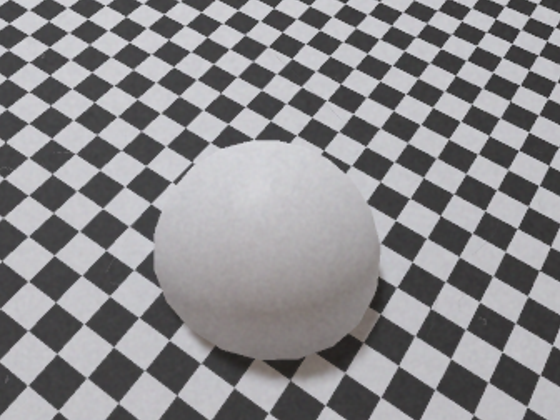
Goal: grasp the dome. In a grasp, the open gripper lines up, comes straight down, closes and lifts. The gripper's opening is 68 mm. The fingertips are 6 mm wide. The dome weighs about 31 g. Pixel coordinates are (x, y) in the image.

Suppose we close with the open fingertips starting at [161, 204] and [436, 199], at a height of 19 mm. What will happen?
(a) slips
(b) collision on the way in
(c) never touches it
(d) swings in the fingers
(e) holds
a
